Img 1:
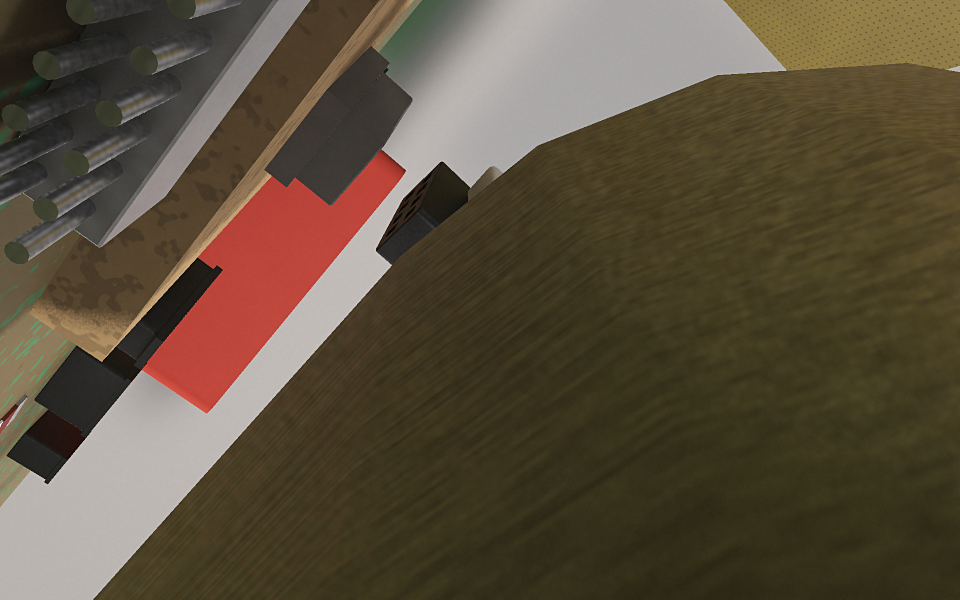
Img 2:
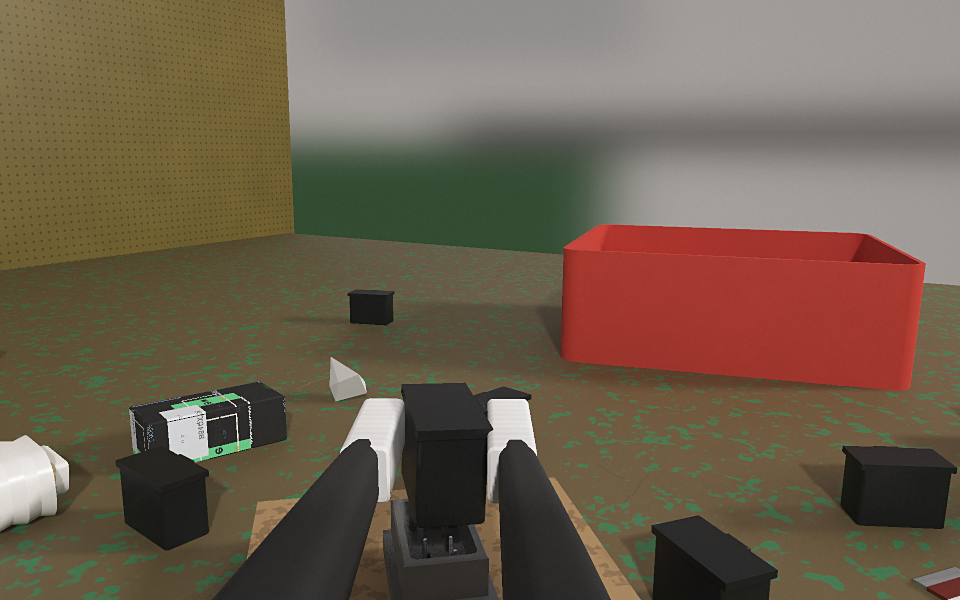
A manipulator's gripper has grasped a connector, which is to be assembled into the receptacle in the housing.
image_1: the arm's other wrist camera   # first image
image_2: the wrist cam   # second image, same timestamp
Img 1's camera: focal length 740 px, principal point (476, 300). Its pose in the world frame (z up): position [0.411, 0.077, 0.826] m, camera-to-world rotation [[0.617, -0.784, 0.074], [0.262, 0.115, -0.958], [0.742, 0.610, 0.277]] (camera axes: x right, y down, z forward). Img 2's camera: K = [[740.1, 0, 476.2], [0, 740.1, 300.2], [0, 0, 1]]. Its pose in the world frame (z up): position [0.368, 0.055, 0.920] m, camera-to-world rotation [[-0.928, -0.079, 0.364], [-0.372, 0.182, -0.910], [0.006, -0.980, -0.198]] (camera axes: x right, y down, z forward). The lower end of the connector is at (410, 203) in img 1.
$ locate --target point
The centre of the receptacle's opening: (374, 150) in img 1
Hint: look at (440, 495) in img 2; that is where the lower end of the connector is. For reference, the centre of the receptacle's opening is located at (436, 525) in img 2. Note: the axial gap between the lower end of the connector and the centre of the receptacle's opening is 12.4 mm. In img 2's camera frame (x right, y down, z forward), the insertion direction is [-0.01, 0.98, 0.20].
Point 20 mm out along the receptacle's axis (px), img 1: (442, 208)
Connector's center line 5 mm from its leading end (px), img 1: (427, 218)
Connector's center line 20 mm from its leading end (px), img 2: (443, 409)
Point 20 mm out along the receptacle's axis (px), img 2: (435, 445)
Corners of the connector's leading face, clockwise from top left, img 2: (400, 470), (461, 467), (486, 524), (415, 529)
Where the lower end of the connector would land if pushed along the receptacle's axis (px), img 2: (440, 547)
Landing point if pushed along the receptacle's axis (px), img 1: (365, 165)
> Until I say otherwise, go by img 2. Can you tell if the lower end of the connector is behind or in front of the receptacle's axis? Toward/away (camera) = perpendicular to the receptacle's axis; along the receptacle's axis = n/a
In front
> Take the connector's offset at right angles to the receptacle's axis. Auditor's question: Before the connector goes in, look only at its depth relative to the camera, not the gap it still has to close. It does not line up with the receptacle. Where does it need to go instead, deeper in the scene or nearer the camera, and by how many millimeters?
Deeper in the scene, 9.7 mm
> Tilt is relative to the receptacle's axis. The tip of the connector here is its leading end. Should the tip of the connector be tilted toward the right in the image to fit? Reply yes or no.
yes
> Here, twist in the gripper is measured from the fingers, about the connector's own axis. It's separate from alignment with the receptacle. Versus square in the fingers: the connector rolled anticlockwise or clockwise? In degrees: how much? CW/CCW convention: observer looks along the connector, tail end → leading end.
Anticlockwise, 12°
